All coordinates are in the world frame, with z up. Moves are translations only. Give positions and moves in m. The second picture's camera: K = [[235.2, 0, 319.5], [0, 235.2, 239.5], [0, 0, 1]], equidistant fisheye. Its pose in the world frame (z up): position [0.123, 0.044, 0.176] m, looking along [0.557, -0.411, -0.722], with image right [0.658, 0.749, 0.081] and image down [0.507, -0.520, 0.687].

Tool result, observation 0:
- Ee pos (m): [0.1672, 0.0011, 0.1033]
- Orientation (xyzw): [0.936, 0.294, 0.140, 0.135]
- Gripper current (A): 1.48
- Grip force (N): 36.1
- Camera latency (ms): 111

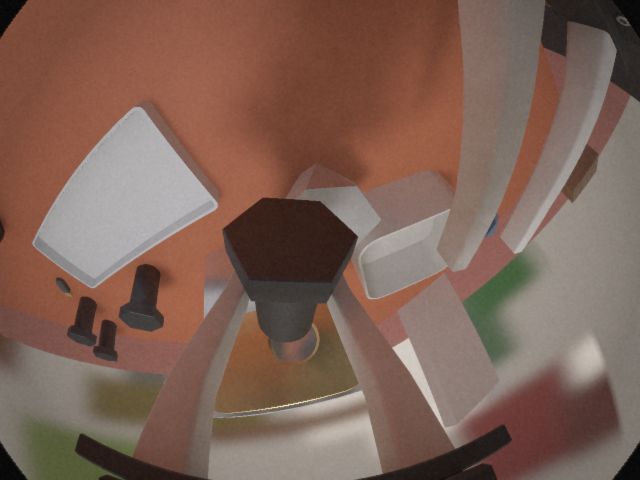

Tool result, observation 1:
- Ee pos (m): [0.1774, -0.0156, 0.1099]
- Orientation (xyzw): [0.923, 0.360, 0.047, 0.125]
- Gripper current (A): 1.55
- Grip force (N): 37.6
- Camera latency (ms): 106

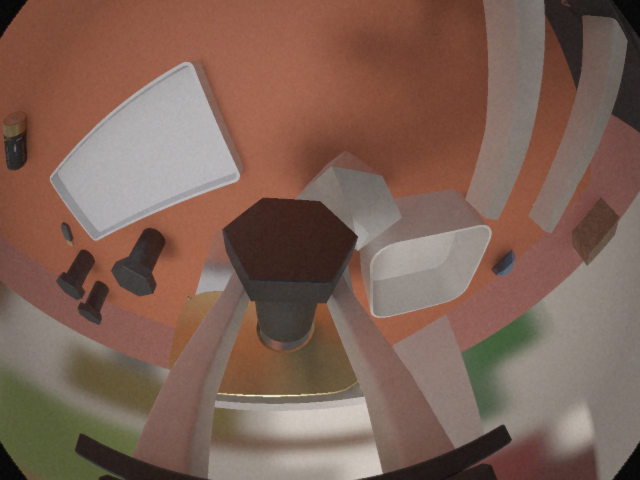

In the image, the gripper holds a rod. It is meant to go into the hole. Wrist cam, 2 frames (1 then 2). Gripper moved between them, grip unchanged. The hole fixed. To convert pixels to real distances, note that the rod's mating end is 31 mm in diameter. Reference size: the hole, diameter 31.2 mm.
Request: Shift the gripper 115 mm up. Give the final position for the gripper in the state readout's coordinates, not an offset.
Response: [0.1774, -0.0156, 0.2249]
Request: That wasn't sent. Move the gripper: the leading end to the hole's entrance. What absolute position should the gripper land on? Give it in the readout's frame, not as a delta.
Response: [0.1822, -0.0210, 0.1106]
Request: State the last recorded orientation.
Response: [0.923, 0.360, 0.047, 0.125]
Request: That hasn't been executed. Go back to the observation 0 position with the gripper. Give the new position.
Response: [0.1672, 0.0011, 0.1033]
